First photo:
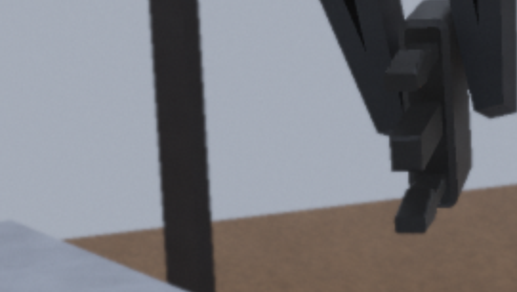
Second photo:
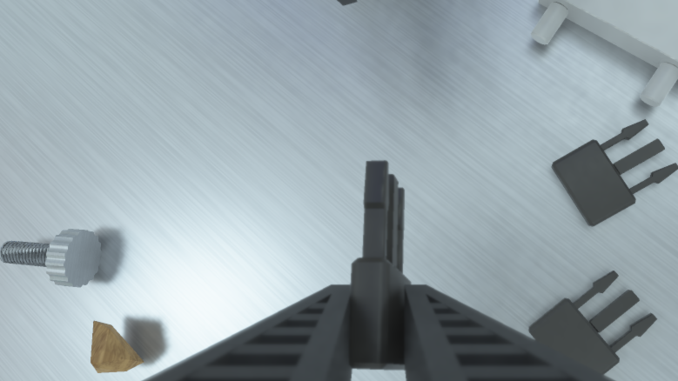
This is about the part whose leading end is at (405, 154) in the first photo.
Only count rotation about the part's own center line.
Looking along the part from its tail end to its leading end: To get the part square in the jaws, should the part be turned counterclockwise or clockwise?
Clockwise
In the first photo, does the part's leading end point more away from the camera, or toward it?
Toward
